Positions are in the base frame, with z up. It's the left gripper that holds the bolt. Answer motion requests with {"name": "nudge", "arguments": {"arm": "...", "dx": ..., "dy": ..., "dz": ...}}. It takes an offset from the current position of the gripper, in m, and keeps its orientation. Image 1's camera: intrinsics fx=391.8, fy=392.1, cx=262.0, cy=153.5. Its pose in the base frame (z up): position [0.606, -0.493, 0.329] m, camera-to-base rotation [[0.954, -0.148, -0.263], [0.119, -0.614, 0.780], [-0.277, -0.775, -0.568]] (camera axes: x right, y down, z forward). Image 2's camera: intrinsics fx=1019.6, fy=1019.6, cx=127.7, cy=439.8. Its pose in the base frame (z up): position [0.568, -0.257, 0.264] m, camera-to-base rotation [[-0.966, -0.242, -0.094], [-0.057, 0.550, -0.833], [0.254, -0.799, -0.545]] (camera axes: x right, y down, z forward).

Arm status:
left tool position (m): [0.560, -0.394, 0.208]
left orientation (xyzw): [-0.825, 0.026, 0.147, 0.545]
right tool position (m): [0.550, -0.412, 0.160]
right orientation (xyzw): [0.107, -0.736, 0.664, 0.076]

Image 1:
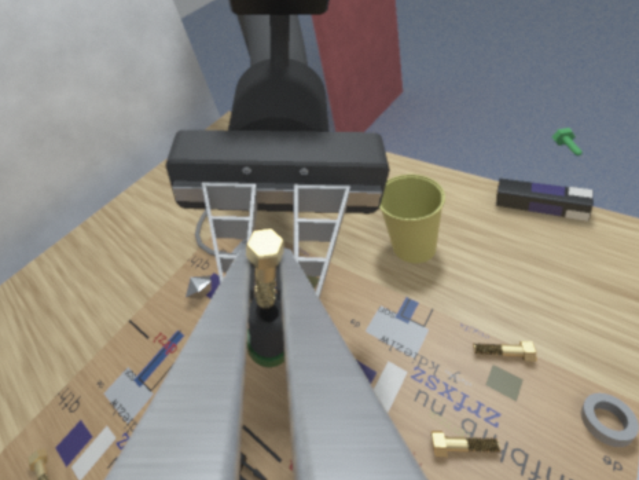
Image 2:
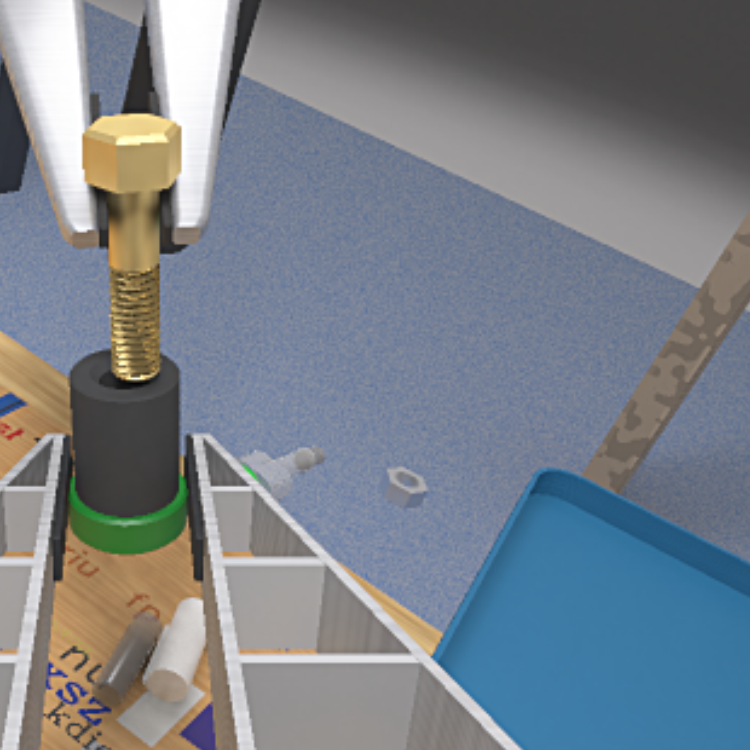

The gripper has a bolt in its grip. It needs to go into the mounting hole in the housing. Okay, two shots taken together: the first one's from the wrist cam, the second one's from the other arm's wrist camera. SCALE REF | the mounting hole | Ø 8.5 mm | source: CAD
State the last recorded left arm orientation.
[-0.825, 0.026, 0.147, 0.545]
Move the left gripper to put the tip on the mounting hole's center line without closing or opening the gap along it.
{"name": "nudge", "arguments": {"arm": "left", "dx": 0.002, "dy": -0.004, "dz": -0.001}}
